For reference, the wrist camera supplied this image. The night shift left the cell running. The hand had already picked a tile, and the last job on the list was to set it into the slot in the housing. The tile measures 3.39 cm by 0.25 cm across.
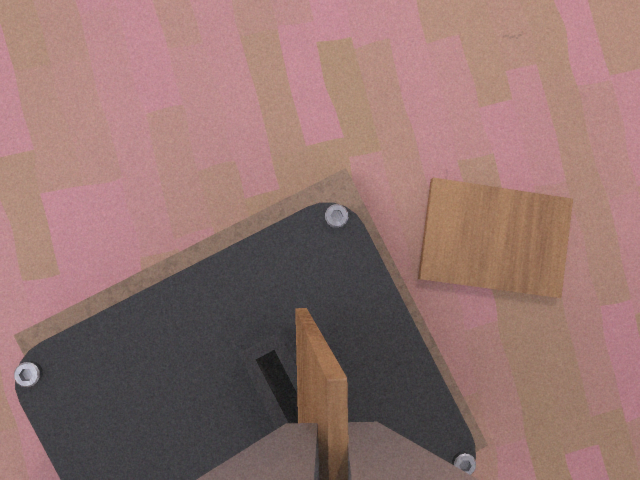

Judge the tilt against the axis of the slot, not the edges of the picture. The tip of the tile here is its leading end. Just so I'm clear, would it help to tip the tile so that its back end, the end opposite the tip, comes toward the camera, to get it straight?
Yes
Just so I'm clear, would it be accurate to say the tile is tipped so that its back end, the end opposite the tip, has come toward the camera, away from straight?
No
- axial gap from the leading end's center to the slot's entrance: 1 mm
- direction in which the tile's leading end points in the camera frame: [-0.15, -0.05, 0.99]
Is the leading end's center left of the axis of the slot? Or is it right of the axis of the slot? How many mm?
1 mm right
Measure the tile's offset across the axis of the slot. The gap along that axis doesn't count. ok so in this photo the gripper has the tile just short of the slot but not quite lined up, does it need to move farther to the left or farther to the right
farther to the left
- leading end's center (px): (302, 382)
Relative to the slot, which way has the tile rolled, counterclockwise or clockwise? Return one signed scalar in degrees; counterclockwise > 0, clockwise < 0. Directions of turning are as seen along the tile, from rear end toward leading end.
-26
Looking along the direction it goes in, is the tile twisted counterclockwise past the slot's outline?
No.
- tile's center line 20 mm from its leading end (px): (312, 418)
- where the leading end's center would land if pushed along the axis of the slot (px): (302, 380)
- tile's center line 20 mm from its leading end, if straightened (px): (305, 411)
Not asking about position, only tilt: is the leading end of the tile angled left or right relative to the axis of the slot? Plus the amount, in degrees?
3° left
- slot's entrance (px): (301, 424)
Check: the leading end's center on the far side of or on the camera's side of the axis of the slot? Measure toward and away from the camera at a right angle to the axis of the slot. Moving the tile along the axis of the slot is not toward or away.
camera's side
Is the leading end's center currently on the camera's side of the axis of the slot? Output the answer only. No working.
yes
